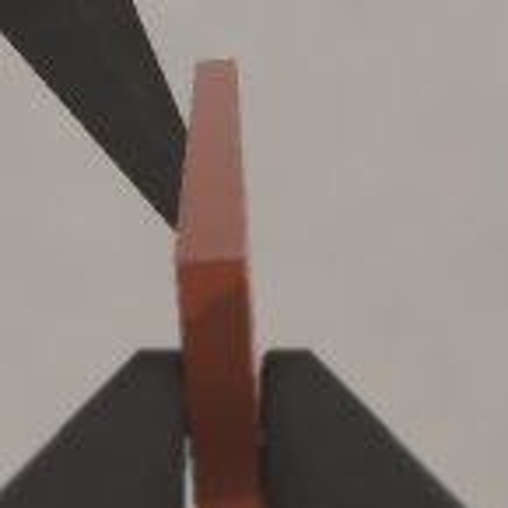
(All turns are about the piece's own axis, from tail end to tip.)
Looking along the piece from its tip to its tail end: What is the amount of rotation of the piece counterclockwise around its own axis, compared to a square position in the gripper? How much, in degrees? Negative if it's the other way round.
-4.1
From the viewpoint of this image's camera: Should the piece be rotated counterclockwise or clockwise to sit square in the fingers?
Clockwise
